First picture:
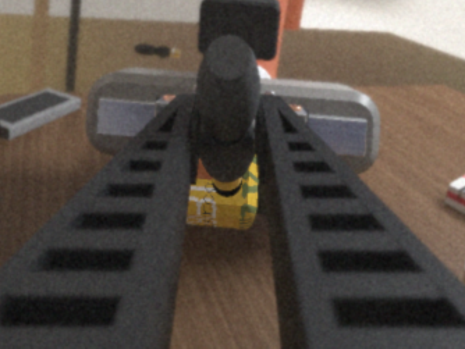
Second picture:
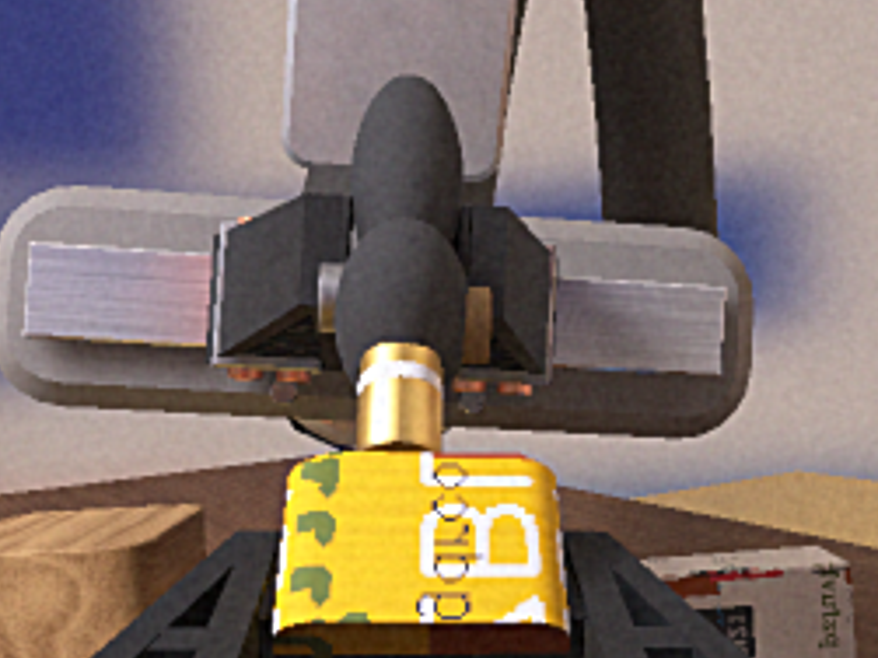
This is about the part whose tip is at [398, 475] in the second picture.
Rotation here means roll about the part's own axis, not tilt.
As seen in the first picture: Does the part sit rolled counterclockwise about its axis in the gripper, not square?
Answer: No

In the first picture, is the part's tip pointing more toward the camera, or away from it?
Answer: Away

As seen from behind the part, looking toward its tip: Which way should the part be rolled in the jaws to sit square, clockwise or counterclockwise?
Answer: Counterclockwise
